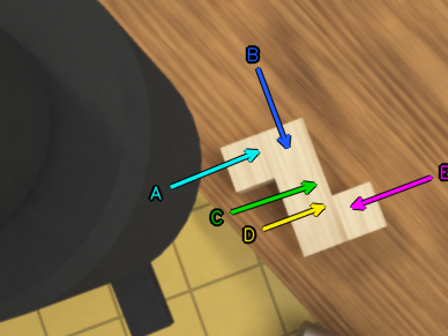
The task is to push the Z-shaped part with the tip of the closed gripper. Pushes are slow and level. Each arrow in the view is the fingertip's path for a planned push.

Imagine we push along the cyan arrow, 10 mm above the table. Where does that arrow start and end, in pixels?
From (171, 186) to (256, 152)

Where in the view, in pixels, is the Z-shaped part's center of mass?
(302, 188)

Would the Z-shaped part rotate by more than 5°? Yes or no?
Yes
